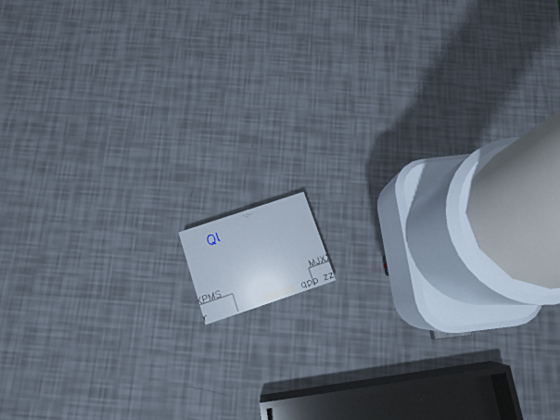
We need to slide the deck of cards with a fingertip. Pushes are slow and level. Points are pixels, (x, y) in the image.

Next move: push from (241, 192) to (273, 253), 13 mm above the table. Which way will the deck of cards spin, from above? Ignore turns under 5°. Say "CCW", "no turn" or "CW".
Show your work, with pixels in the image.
In the image, it goes mostly down.
The center of mass is at (256, 257).
The push's line passes right of the center of mass.
Pushing down, right of the center of mass, turns it clockwise.
Answer: CW
